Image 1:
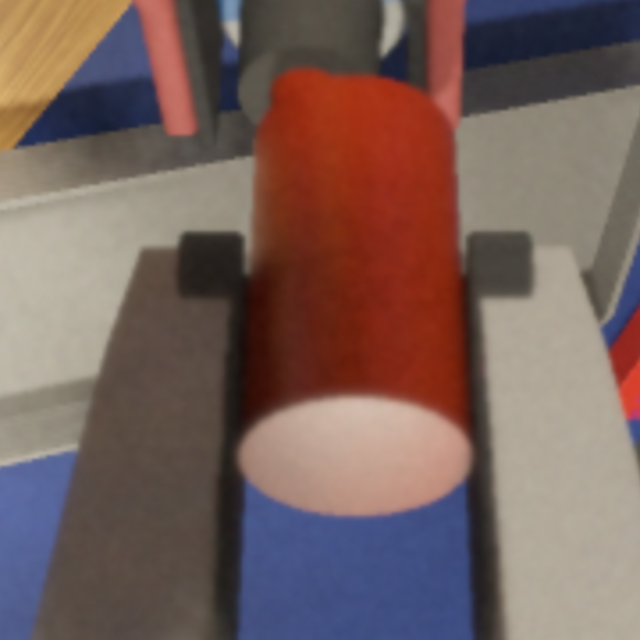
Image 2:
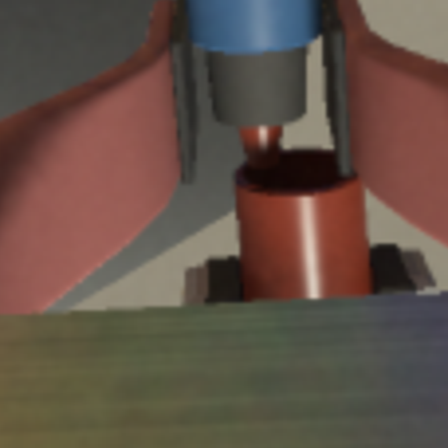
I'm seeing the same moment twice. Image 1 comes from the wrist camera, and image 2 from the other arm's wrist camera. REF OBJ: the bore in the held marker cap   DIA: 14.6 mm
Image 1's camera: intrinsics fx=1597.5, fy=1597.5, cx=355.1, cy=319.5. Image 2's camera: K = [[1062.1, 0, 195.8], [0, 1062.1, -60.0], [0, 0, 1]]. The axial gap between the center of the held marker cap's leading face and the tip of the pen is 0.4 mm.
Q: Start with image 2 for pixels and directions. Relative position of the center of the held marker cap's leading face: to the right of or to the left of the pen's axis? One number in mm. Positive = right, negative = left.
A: 5
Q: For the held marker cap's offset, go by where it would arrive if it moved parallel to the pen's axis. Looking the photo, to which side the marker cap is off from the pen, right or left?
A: Right
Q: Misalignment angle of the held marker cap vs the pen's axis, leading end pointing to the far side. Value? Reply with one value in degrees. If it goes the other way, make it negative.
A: -1
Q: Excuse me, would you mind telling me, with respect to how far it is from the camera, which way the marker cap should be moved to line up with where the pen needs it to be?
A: Farther from the camera
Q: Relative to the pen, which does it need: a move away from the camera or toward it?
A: away
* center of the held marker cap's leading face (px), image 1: [355, 143]
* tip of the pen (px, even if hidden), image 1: [303, 154]
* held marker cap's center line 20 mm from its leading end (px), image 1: [355, 339]
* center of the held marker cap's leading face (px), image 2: [297, 169]
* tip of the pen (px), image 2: [262, 163]
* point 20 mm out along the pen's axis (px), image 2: [270, 306]
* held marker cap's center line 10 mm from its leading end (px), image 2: [303, 242]
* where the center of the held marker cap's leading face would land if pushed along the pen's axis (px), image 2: [297, 166]
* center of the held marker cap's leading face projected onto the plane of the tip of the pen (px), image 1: [355, 140]
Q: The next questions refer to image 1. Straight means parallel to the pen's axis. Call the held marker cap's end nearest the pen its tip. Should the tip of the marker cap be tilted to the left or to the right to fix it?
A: The tip should be tilted to the right.
